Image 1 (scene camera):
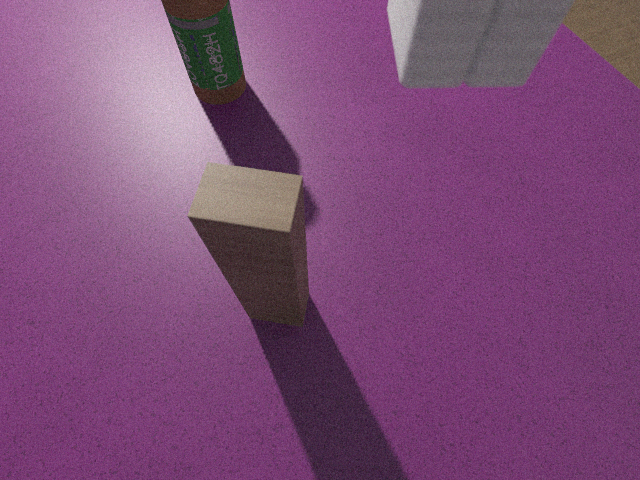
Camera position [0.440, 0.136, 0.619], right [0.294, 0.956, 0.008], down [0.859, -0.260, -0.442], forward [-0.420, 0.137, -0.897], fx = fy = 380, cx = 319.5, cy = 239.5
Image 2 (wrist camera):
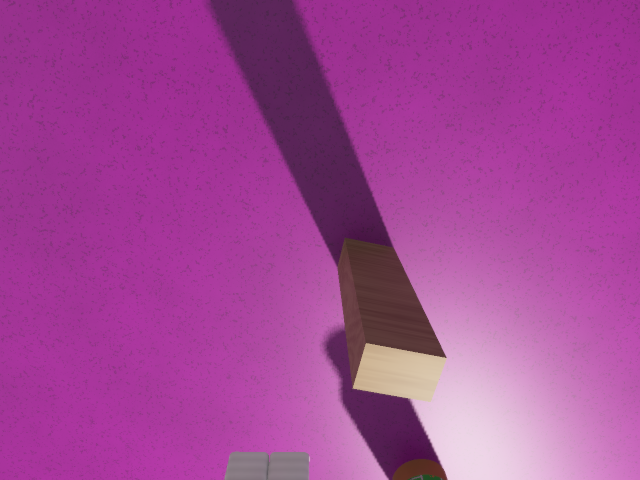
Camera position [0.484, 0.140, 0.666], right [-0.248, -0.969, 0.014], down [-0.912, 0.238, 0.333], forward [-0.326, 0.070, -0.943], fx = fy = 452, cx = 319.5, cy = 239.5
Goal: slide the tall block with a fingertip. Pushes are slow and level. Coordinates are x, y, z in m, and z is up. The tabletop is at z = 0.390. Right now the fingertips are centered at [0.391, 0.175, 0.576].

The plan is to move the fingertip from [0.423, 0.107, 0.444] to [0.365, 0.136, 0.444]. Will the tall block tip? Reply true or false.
true

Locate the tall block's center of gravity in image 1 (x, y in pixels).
[268, 267]
